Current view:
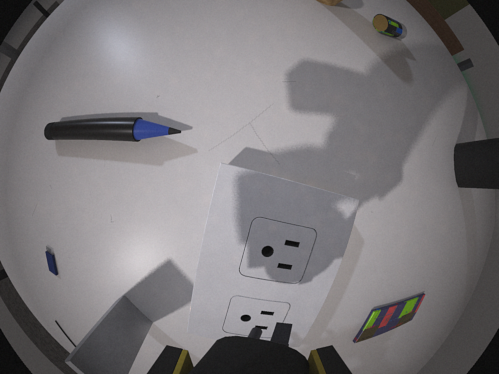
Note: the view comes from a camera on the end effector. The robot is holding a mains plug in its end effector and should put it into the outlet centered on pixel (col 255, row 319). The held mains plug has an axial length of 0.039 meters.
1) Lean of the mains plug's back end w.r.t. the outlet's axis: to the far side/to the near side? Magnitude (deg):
6° to the near side
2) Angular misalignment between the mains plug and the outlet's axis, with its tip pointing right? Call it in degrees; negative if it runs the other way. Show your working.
Tip at (270, 332)
20 mm back along its center line: (257, 367)
If it were straight, that would be at (278, 369)
The difference has a component of 20.9 px left
At about 3.05 px/mm, that's 20.9 / 3.05 = 6.9 mm
Its back end leans asin(6.9 / 20) = 20° that way, so its tip points right
So: 20
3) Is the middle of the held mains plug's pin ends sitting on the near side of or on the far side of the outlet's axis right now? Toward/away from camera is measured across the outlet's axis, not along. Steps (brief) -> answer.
Tip at (270, 332), outlet at (255, 319)
Gap along the axis ≈ 26.8 mm
Pushed straight in, it lands at (264, 298)
Its miss has a component of 19.6 px to the near side
Scale that way ≈ 1.27 px/mm
Offset = 19.6 / 1.27 = 15.4 mm
So: Near side
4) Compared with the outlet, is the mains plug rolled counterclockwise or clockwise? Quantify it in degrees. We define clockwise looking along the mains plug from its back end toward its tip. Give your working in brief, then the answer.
Across its tip, its midline runs from (252, 329) to (290, 335)
Matched to the outlet, that would run from (252, 326) to (289, 338)
So it's rolled about 14° counterclockwise
So: 14° counterclockwise
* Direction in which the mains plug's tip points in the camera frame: [0.32, 0.05, 0.95]
